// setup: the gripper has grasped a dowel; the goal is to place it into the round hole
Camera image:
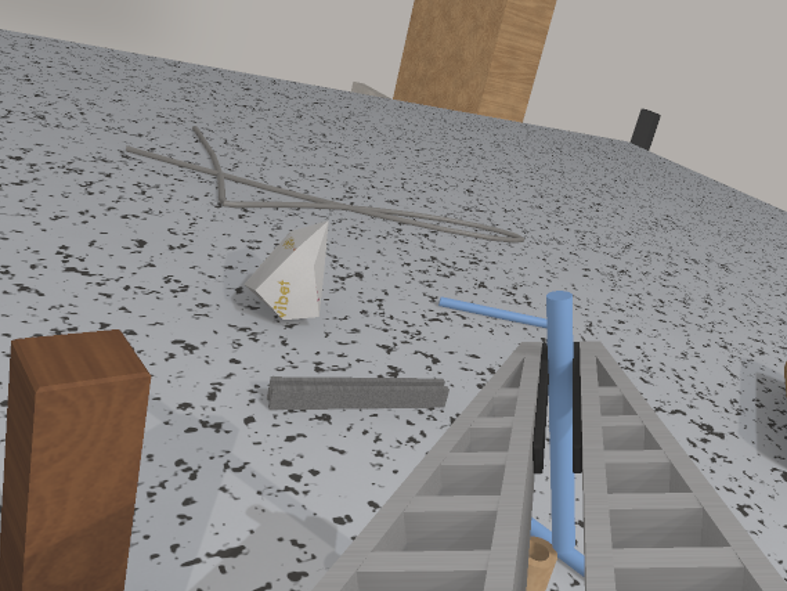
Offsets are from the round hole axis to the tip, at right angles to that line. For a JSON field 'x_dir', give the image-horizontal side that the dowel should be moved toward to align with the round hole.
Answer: left

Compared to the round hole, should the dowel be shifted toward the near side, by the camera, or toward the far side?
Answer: Toward the near side, 3 mm.

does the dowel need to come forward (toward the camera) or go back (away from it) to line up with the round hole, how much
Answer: forward, 3 mm

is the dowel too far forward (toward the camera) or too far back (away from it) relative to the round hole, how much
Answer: too far back, 3 mm

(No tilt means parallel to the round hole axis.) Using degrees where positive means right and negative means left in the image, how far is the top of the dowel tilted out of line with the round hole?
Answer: -17°

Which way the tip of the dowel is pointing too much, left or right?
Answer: It points too much to the right.

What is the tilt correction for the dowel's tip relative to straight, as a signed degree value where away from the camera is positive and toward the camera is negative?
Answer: -4°
